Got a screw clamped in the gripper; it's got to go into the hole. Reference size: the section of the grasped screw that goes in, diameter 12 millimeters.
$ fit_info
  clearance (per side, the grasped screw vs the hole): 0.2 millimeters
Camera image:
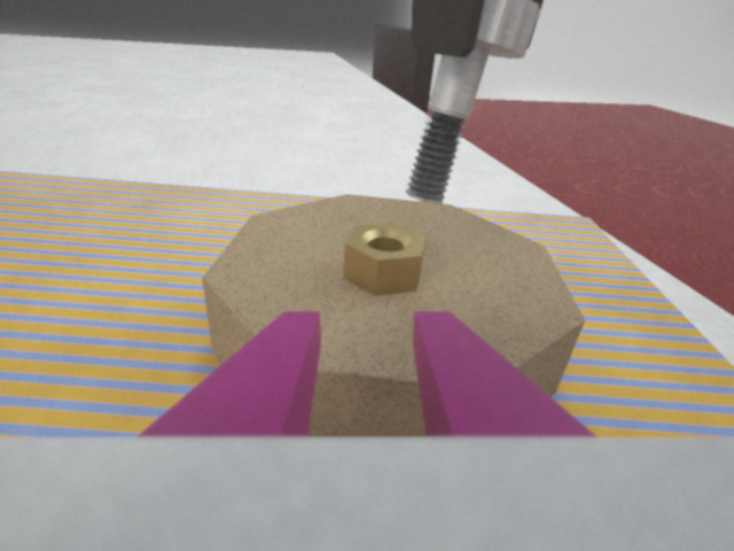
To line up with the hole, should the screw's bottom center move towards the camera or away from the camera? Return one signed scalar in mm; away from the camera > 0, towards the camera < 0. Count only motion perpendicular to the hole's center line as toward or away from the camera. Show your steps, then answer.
Bottom at (423, 197), hole at (386, 239)
Gap along the axis ≈ 19.3 mm
Pushed straight in, it lands at (415, 255)
Its miss has a component of 12.3 px towards the camera
Scale that way ≈ 1.42 px/mm
Offset = 12.3 / 1.42 = 8.7 mm
Final answer: 8.7
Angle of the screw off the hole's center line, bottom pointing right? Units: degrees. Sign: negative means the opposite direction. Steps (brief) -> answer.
Bottom at (423, 197)
30 mm back along its center line: (455, 88)
If it were straight, that would be at (439, 87)
The difference has a component of 16.7 px right
At about 3.86 px/mm, that's 16.7 / 3.86 = 4.3 mm
Its tail end leans asin(4.3 / 30) = 8° that way, so its bottom points left
Final answer: -8
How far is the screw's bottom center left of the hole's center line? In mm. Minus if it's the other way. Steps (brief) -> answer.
Bottom at (423, 197), hole at (386, 239)
Gap along the axis ≈ 19.3 mm
Pushed straight in, it lands at (415, 255)
Its miss has a component of 30.7 px right
Scale that way ≈ 3.11 px/mm
Offset = 30.7 / 3.11 = 9.9 mm
Final answer: -9.9
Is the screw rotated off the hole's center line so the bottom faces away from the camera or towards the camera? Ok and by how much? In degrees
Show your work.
If it were straight, the screw would be seen about 70° from end-on
It's seen about 79° from end-on
Its tail end leans 79 - 70 = 9° away from the camera, so its bottom points towards the camera
Final answer: towards, 9°
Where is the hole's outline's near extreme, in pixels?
(385, 248)
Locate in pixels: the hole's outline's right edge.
(405, 242)
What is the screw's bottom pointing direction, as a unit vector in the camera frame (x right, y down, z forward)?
[-0.23, 0.89, 0.39]
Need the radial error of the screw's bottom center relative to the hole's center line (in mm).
13.1 mm
